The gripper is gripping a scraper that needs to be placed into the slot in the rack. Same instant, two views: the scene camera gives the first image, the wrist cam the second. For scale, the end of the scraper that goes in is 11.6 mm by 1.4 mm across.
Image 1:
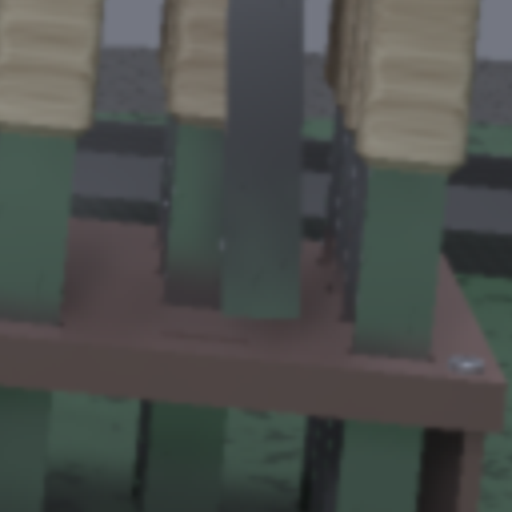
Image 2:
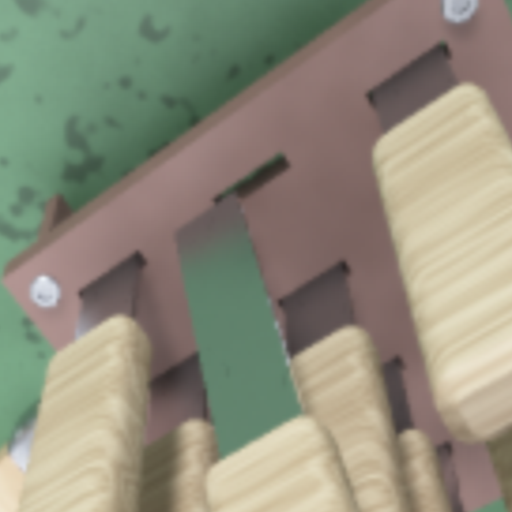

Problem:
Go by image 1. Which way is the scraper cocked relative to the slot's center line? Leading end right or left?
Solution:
right
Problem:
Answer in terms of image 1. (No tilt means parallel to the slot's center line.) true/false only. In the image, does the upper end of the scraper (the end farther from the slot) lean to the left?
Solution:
true
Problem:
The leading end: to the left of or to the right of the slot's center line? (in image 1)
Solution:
right
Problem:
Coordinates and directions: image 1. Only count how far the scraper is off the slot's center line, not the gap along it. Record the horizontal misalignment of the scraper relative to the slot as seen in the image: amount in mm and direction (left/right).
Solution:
8 mm right
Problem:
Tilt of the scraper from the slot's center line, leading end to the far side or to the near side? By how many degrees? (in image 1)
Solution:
5.8° to the near side
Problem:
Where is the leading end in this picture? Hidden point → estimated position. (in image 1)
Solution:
(260, 317)
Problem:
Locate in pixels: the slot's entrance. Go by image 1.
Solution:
(205, 337)
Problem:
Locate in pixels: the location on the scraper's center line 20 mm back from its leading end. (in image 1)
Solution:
(263, 181)
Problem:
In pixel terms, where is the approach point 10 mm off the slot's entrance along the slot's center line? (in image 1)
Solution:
(211, 271)
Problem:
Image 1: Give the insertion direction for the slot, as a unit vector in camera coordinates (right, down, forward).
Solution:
[-0.09, 1.00, 0.03]
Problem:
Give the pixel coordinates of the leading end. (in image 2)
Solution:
(205, 213)
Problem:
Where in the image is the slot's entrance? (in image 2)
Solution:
(251, 183)
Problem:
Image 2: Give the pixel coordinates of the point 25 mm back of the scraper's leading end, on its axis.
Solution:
(224, 285)
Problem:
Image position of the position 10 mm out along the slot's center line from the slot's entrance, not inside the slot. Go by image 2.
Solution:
(252, 206)
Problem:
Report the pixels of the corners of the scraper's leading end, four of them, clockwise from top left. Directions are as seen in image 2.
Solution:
(174, 231), (234, 191), (236, 194), (176, 235)
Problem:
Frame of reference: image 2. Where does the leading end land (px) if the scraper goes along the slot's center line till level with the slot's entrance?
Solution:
(205, 203)
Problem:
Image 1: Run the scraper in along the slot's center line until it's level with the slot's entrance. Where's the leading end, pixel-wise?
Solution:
(258, 345)
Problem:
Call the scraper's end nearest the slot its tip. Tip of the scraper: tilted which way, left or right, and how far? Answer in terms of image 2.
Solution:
6.7° to the left
